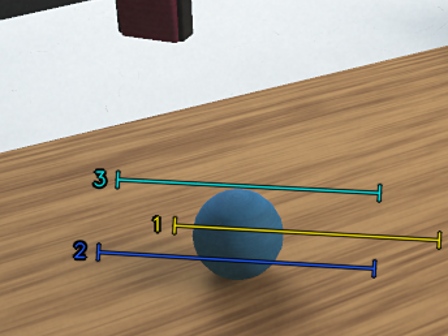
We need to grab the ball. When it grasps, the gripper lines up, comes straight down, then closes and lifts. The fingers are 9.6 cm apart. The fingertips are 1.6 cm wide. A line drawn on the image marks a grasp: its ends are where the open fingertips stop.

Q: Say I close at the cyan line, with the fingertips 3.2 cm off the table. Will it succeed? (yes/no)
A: no
